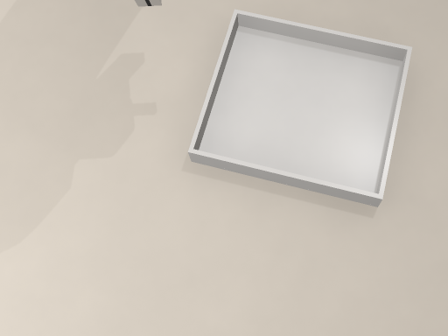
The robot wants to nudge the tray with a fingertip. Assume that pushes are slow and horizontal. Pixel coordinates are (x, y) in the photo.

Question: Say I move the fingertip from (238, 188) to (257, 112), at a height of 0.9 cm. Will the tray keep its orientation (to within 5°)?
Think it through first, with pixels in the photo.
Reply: In the photo, it goes mostly up.
The center of mass is at (302, 106).
The push's line passes left of the center of mass.
Pushing up, left of the center of mass, turns it clockwise.
Answer: No.
